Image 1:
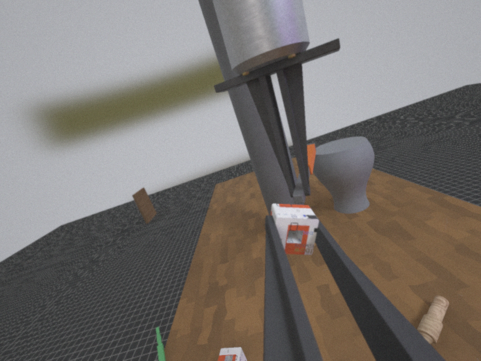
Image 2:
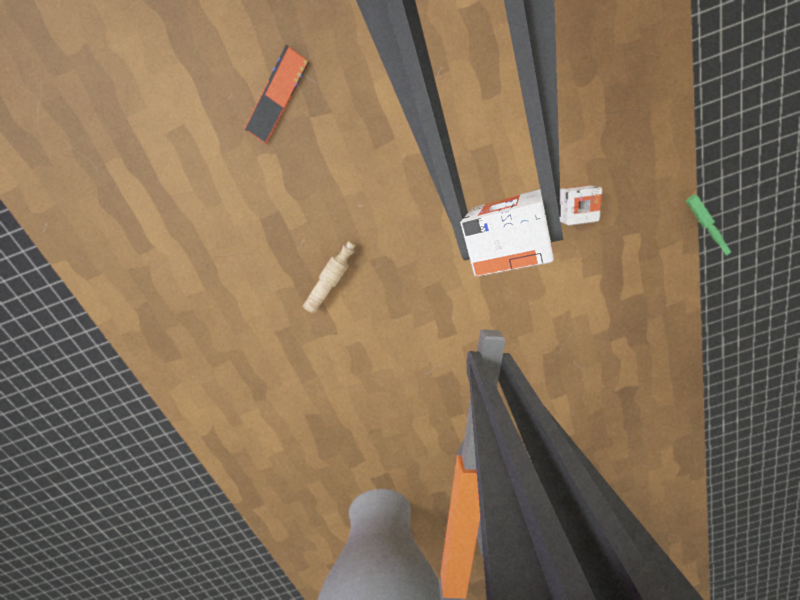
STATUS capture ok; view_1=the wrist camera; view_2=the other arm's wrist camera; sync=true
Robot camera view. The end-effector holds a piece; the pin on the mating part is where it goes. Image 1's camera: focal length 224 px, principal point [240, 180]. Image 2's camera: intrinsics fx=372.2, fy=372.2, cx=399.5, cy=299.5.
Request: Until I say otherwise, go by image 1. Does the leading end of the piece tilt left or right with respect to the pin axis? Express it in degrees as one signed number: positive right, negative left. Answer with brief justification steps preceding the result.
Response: Leading end at [288, 220]
20 mm back along its center line: [294, 236]
If it were straight, that would be at [283, 238]
The difference has a component of 10.8 px right
At about 1.61 px/mm, that's 10.8 / 1.61 = 6.7 mm
Its tail end leans asin(6.7 / 20) = 20° that way, so its leading end points left
=> -20
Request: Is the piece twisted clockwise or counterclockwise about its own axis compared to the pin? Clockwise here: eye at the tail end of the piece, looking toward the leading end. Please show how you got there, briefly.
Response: Across its leading end, its midline runs from [269, 220] to [306, 221]
Matched to the pin, that would run from [270, 225] to [306, 216]
So it's rolled about 20° clockwise
=> clockwise
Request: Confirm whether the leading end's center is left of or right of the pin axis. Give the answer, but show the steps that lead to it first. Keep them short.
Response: Leading end at [288, 220], pin at [298, 199]
Gap along the axis ≈ 31.3 mm
Pushed straight on, it lands at [293, 200]
Its miss has a component of 4.3 px left
Scale that way ≈ 1.23 px/mm
Offset = 4.3 / 1.23 = 3.5 mm
=> left
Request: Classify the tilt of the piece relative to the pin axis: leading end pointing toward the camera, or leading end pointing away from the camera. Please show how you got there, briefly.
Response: Leading end at [288, 220]
20 mm back along its center line: [294, 236]
If it were straight, that would be at [283, 238]
The difference has a component of 3.5 px toward the camera
At about 1.23 px/mm, that's 3.5 / 1.23 = 2.8 mm
Its tail end leans asin(2.8 / 20) = 8° that way, so its leading end points away from the camera
=> away
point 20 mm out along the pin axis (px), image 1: [295, 212]
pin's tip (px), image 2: [492, 333]
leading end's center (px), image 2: [514, 257]
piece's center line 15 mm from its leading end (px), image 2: [505, 218]
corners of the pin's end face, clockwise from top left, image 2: [482, 329], [498, 330], [502, 337], [486, 336]
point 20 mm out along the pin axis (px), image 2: [500, 285]
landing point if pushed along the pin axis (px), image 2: [502, 333]
